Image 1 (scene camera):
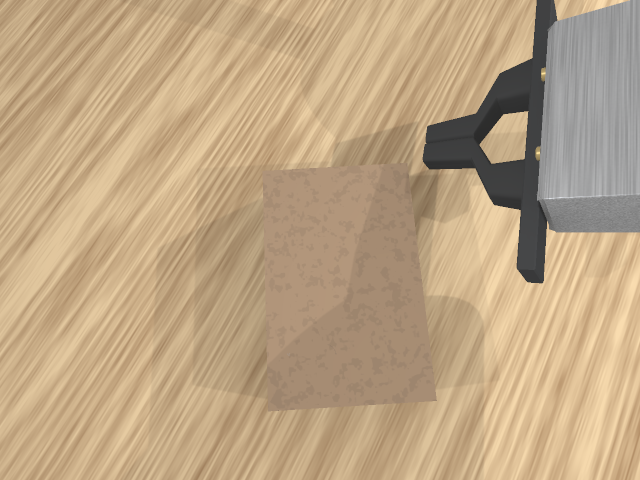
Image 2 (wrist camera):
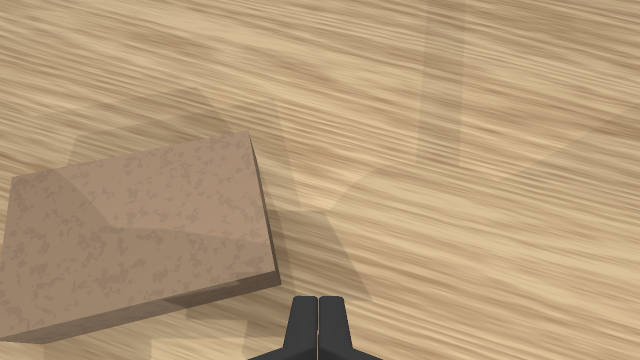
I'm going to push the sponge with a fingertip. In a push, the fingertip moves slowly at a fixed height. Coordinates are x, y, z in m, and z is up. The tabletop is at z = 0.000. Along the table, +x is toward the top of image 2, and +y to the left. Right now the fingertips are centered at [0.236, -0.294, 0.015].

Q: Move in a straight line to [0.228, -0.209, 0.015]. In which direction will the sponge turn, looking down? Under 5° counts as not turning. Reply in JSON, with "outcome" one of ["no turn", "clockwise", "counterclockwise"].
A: {"outcome": "no turn"}
